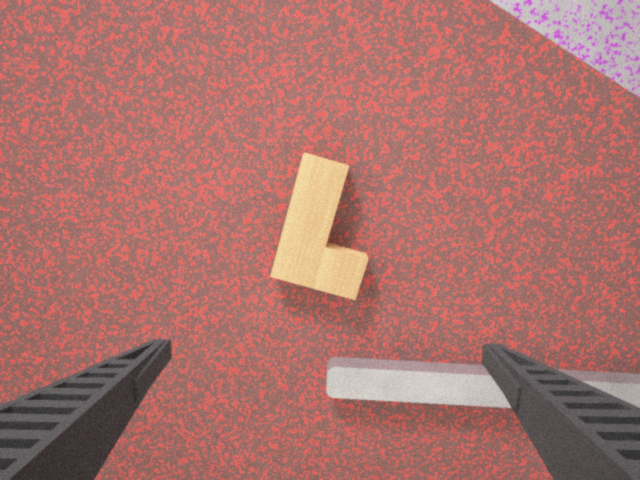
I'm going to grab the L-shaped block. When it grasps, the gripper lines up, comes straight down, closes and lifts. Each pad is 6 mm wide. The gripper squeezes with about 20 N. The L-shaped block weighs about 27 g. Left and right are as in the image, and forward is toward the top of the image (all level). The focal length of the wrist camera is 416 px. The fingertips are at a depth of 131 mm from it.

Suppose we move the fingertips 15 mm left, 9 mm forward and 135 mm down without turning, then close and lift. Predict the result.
It's held firmly, and lifts cleanly.

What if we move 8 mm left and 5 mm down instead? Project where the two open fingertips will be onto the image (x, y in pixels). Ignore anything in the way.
(151, 341) and (450, 345)

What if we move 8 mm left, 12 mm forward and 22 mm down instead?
(169, 288) and (440, 292)

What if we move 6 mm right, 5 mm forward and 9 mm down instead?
(196, 322) and (490, 326)

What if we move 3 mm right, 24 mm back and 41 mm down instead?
(217, 354) and (449, 357)
